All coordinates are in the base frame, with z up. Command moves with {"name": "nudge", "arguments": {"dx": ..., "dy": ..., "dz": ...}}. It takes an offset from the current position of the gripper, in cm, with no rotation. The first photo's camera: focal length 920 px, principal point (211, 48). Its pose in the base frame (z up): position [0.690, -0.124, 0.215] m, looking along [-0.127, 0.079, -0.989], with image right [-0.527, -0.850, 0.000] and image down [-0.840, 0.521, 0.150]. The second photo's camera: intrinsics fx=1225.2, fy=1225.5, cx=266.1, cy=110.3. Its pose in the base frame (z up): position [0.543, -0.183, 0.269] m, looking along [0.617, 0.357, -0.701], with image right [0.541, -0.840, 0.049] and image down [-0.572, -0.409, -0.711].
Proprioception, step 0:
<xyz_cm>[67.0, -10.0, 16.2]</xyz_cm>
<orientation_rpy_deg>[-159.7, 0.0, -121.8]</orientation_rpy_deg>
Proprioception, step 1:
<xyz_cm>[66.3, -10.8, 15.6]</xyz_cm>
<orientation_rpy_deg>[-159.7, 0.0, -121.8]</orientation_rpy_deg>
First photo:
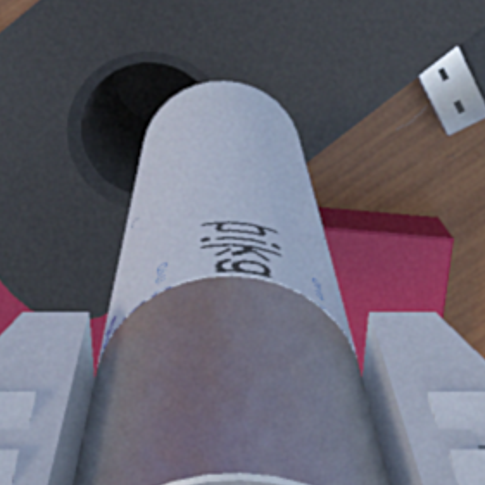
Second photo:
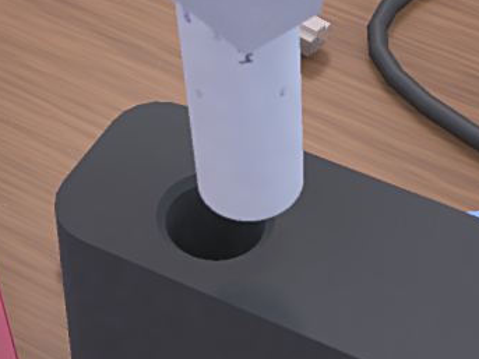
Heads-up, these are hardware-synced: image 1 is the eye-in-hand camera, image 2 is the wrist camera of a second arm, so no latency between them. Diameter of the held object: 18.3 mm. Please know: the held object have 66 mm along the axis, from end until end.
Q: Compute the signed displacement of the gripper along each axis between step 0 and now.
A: [-0.7, -0.8, -0.6]

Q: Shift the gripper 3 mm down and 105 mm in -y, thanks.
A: {"name": "nudge", "arguments": {"dx": 0.0, "dy": -10.5, "dz": -0.3}}

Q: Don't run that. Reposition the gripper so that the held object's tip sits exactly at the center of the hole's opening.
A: {"name": "nudge", "arguments": {"dx": 0.4, "dy": 0.9, "dz": -1.9}}
